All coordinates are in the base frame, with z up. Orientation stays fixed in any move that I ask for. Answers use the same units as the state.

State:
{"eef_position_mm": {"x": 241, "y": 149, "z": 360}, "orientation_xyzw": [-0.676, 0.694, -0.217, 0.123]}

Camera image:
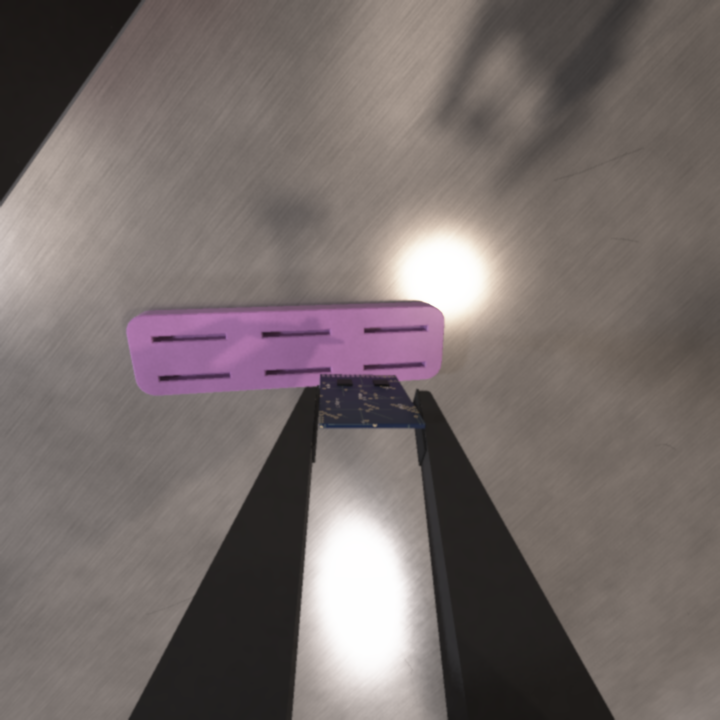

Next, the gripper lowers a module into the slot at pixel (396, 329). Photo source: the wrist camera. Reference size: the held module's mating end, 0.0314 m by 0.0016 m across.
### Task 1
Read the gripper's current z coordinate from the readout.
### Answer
360
